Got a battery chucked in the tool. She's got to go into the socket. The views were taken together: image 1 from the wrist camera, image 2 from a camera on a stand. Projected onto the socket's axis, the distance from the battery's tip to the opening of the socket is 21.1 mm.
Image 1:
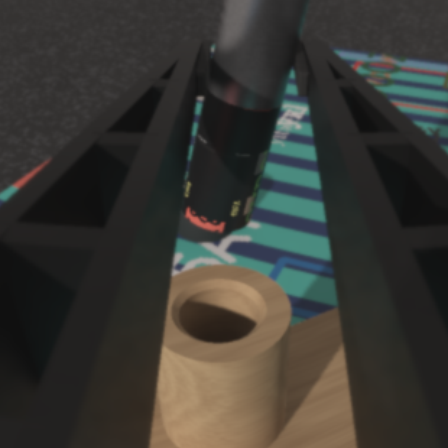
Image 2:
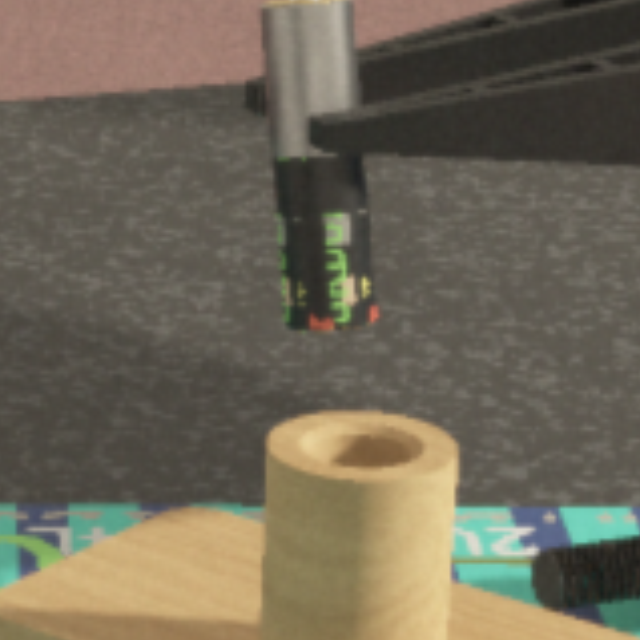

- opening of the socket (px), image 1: (218, 309)
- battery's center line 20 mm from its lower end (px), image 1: (236, 124)
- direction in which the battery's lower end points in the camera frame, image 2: [0.09, 0.97, 0.22]
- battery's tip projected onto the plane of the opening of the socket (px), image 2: (325, 451)
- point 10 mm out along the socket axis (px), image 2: (365, 385)
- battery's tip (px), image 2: (331, 324)
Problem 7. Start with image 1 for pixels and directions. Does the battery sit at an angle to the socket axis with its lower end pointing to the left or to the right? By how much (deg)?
12.8 degrees left
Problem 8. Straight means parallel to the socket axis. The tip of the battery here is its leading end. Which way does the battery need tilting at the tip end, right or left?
Right
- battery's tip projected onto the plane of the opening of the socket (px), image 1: (218, 288)
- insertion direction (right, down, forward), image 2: [-0.03, 0.92, 0.40]
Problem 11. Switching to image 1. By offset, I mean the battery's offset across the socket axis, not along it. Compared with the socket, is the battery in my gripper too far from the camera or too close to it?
It's too far from the camera.
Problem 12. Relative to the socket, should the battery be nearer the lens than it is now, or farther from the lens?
Nearer
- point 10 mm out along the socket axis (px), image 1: (217, 274)
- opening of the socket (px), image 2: (362, 445)
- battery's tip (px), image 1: (215, 211)
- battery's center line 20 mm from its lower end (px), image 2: (321, 196)
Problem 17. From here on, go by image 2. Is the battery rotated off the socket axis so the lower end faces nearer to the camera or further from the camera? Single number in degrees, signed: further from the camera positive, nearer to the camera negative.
-10.6
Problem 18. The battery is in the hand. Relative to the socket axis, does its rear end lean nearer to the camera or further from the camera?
further
